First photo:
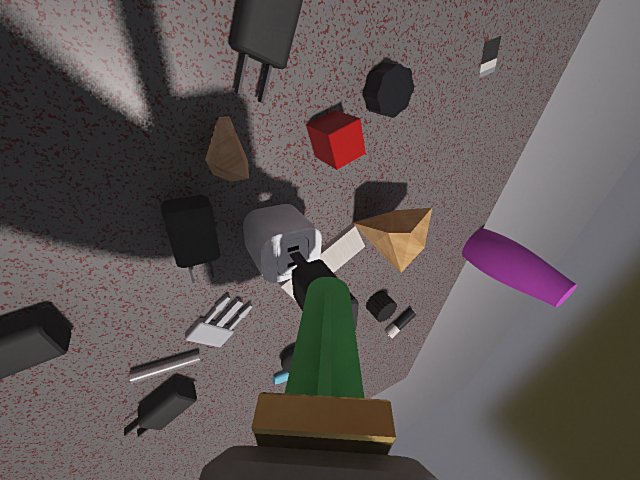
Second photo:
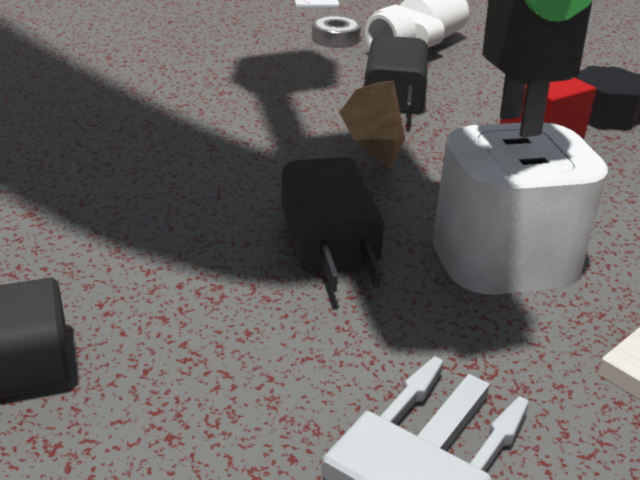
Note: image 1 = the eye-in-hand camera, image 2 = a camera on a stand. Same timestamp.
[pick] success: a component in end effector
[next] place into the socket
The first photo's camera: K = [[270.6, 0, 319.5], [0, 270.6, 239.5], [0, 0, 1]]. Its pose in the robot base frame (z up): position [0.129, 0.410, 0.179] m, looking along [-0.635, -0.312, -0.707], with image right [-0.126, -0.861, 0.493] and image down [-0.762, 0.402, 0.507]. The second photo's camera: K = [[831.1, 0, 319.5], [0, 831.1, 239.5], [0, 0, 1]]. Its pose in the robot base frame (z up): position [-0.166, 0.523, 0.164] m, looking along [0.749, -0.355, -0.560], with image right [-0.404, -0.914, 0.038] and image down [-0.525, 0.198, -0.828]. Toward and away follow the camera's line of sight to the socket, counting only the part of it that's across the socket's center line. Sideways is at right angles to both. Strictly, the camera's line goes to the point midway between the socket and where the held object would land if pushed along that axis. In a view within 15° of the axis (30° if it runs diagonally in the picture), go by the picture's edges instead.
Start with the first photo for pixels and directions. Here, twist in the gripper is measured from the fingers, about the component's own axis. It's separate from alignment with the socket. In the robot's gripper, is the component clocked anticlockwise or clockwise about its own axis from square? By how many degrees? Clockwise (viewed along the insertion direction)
anticlockwise, 0.9°
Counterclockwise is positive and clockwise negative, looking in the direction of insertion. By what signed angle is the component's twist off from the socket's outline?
+4.3°
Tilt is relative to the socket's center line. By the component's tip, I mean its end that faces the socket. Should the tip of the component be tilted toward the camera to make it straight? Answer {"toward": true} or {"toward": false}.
{"toward": true}
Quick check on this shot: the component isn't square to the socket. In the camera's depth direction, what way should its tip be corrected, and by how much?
Toward the camera, 2.1°
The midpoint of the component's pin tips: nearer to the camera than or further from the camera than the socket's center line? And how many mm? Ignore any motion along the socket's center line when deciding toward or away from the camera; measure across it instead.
nearer, 3 mm
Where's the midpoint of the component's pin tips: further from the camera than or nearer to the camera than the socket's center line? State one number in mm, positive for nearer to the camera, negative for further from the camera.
3
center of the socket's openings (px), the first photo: (293, 256)
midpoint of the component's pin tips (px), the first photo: (294, 261)
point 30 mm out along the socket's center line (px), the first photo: (315, 285)
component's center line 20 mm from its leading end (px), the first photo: (308, 280)
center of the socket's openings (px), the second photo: (525, 150)
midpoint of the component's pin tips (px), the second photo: (519, 126)
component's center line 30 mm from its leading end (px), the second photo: (534, 27)
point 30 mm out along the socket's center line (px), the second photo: (544, 55)
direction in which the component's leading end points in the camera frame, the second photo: [0.00, 0.84, 0.54]
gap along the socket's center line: 7 mm
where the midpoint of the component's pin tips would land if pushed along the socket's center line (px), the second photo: (515, 148)
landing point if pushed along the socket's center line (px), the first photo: (290, 255)
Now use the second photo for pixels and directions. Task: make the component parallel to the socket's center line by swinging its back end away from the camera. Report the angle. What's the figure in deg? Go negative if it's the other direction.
-0.6
